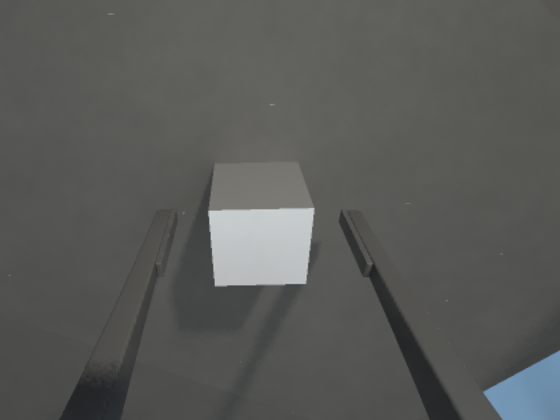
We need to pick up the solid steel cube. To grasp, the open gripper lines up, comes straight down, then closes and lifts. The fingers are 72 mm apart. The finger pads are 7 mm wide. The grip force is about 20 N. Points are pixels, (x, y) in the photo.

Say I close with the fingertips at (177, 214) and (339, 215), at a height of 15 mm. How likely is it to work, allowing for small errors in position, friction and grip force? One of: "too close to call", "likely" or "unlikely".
likely
